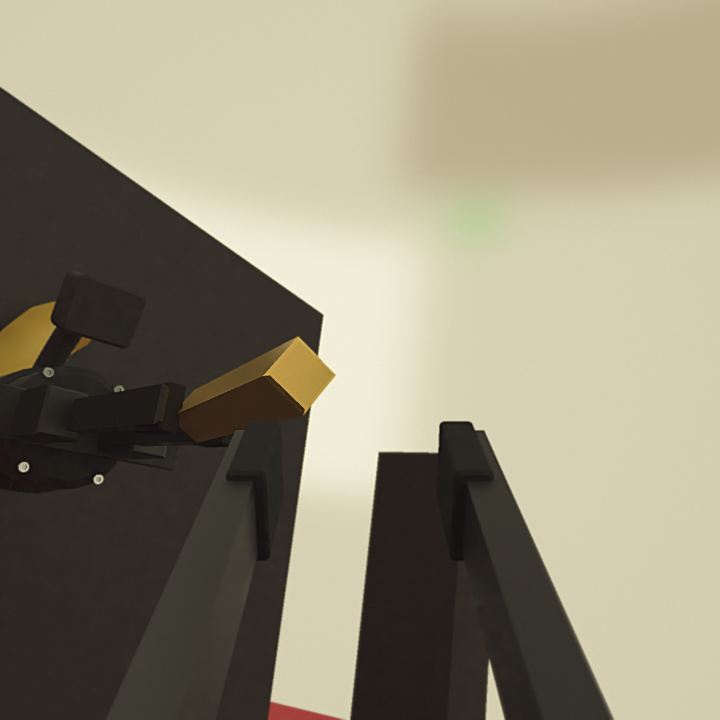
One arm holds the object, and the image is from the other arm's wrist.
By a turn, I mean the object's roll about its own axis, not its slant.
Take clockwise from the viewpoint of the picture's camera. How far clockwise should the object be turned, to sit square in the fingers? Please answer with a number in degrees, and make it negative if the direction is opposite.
-31.1
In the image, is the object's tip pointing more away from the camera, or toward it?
toward
